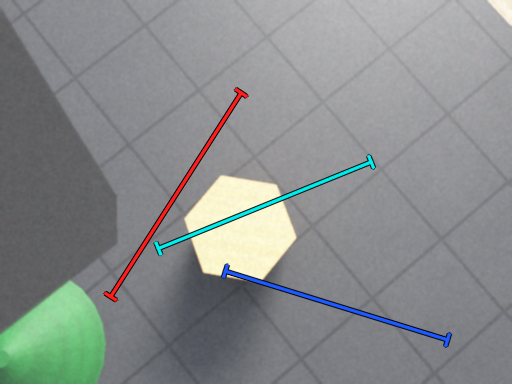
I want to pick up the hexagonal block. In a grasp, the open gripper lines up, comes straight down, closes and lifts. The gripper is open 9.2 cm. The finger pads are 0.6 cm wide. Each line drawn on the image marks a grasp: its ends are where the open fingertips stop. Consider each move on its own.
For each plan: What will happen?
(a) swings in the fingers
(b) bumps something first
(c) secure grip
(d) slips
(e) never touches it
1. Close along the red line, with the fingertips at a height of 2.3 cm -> e
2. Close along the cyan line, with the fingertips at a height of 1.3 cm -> c
